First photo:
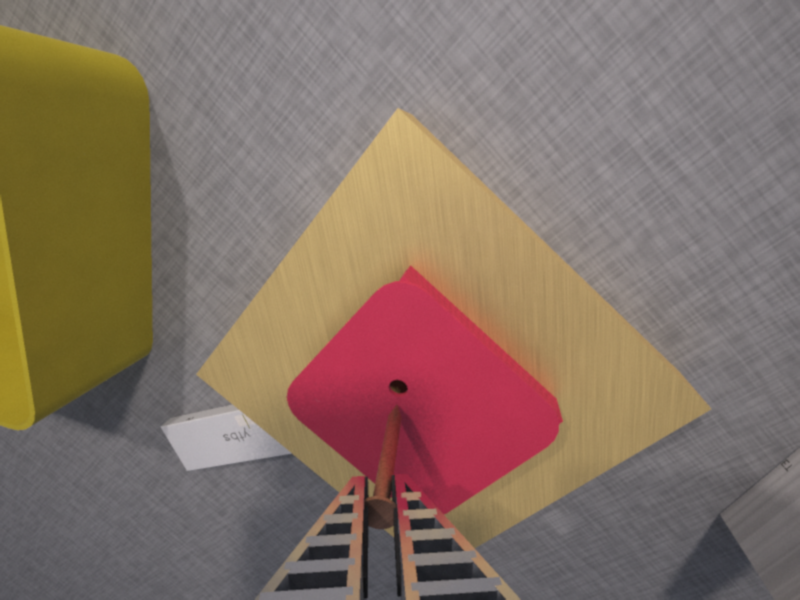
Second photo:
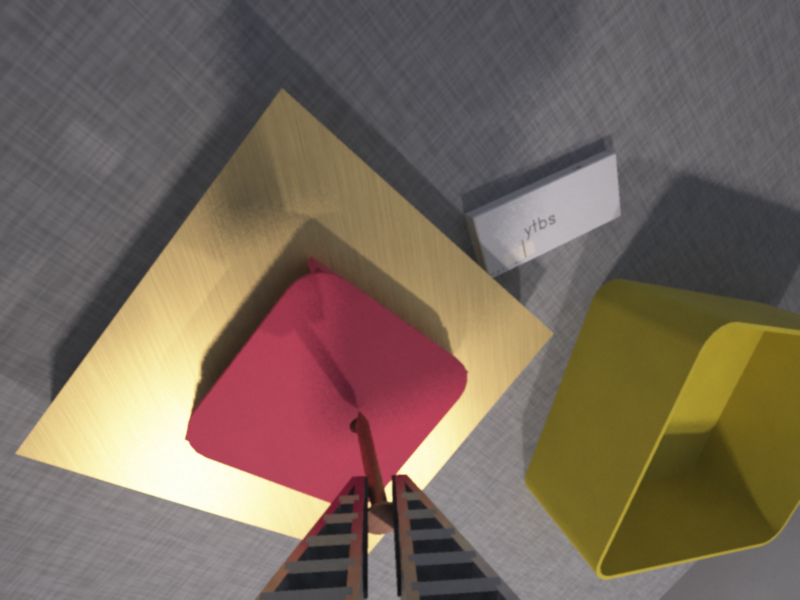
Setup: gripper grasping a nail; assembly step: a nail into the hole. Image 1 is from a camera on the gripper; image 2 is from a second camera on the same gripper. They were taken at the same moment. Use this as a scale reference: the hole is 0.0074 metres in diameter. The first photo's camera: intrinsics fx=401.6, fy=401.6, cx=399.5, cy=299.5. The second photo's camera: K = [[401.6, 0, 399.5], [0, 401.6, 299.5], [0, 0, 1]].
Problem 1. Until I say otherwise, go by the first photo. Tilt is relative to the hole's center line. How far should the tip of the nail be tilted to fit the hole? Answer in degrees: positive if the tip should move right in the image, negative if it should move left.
+5.8°

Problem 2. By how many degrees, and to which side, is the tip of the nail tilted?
5.8° to the left

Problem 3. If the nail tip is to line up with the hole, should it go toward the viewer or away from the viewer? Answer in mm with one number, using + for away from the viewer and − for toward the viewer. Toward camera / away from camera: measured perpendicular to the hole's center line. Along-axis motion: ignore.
-6.7

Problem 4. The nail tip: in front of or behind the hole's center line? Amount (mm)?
behind, 6.7 mm

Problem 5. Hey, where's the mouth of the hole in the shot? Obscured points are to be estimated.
[398, 388]

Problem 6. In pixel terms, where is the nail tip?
[396, 405]

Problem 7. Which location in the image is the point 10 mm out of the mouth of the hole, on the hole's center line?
[392, 403]

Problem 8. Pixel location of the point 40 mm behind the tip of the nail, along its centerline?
[382, 489]

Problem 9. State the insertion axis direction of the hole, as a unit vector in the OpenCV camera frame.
[0.20, -0.35, 0.92]

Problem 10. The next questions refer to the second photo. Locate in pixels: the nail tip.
[359, 411]

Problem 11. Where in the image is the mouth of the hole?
[358, 425]

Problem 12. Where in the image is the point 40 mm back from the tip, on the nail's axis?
[377, 495]

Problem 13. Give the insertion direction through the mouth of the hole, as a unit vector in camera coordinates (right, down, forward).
[-0.32, -0.34, 0.88]

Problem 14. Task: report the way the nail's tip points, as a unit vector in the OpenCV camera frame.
[-0.22, -0.35, 0.91]

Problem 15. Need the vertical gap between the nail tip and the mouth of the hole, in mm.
1.1 mm

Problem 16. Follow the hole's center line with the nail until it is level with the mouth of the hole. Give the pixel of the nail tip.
[358, 410]

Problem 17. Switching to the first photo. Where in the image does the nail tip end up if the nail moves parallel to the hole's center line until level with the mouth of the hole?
[397, 403]

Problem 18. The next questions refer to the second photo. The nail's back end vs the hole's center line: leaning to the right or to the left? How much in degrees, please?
left, 5.7°

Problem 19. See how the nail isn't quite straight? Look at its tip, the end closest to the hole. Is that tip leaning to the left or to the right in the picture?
Right
